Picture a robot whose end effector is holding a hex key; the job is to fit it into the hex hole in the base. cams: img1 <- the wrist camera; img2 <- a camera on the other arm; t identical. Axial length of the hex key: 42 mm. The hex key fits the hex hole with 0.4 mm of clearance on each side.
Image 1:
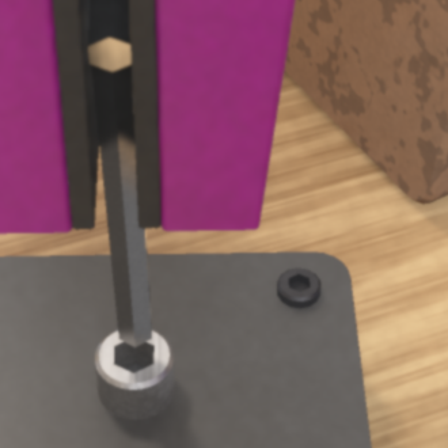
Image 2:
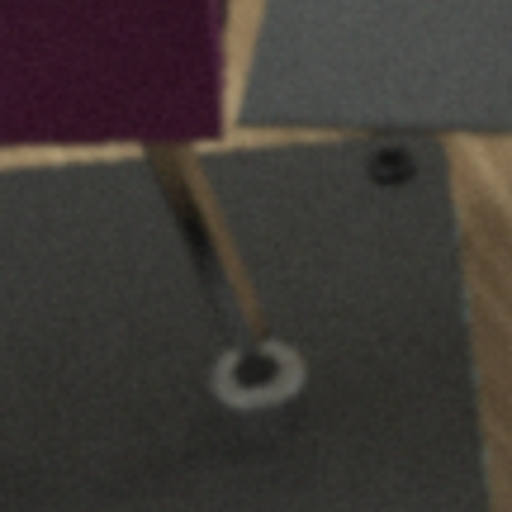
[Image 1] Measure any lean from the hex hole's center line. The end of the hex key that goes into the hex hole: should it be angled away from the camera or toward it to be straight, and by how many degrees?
Toward the camera, 9°

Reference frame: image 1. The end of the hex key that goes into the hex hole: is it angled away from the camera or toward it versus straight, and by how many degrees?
Away from the camera, 9°

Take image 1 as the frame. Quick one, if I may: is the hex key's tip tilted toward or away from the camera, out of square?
Away
